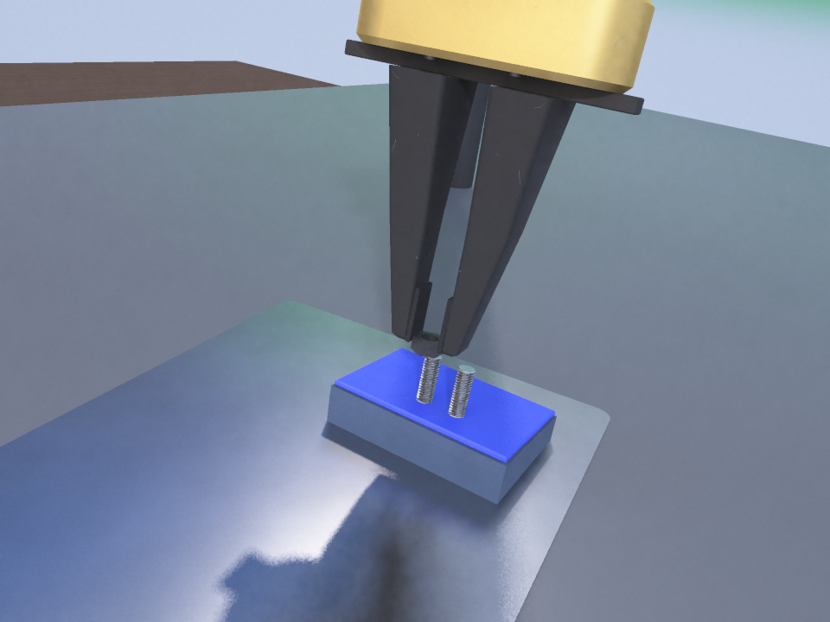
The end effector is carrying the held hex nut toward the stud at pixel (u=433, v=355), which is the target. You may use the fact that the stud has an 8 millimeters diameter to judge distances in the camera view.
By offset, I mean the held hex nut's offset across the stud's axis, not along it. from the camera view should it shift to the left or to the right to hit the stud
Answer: to the right
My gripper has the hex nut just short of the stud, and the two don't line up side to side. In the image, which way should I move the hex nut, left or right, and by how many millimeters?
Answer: Right, 3.5 mm
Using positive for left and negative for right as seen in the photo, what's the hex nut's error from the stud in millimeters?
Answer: +3.5 mm
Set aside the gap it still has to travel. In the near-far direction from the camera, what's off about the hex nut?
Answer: It's too near the camera.
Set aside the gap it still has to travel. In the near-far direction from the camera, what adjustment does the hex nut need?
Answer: Move it farther from the camera.
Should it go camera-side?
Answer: No.
